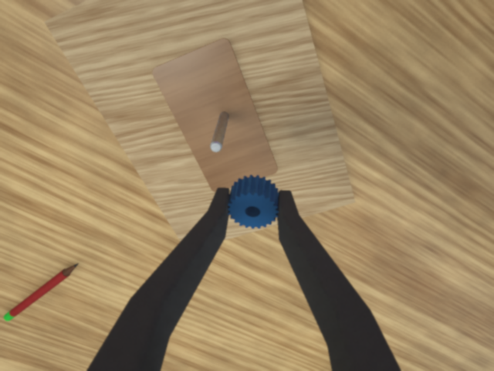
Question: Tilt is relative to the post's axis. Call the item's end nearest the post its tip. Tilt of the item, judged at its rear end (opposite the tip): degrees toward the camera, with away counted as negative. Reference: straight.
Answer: -11.7°

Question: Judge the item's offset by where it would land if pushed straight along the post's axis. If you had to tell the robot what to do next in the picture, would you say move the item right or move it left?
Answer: I'd say move it left.

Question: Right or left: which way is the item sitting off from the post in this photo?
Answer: right

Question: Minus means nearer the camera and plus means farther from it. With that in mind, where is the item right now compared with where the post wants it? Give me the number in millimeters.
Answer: +9.1 mm

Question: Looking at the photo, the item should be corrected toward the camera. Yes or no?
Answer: Yes

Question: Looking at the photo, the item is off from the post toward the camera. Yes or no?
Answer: No
